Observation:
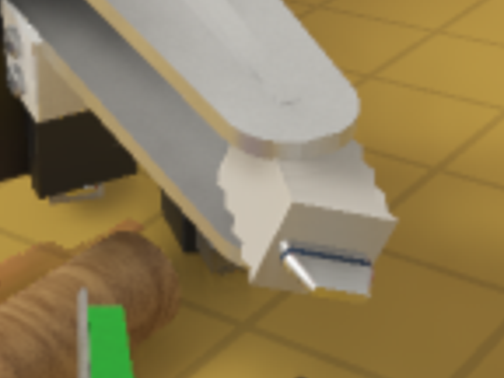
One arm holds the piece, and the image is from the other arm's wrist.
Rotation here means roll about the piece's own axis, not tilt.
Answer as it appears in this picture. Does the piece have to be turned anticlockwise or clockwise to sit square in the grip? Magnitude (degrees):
Anticlockwise, 19°
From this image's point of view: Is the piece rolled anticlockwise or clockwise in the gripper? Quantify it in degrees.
Clockwise, 19°
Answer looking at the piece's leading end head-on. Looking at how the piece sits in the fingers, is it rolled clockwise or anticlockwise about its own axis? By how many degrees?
Clockwise, 19°
